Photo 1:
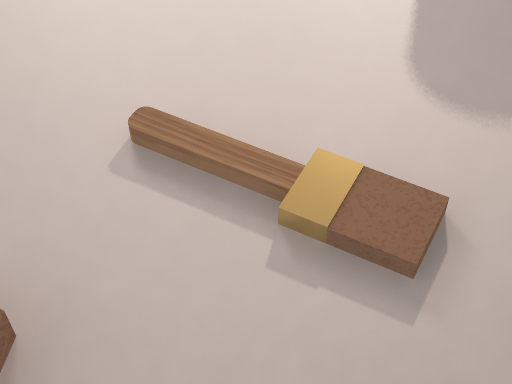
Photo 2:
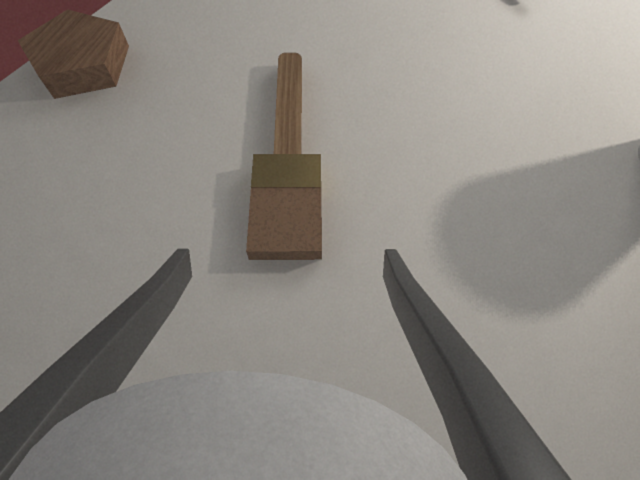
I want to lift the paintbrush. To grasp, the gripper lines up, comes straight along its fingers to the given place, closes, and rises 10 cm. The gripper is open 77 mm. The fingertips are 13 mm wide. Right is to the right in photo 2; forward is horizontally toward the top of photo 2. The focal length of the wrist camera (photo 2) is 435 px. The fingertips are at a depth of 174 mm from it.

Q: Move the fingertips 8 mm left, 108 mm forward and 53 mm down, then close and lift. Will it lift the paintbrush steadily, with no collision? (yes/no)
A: no

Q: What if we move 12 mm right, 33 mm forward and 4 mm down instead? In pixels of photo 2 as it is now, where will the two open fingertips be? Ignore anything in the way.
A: (230, 198) and (404, 199)

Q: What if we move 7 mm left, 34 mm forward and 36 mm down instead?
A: (203, 230) and (354, 231)
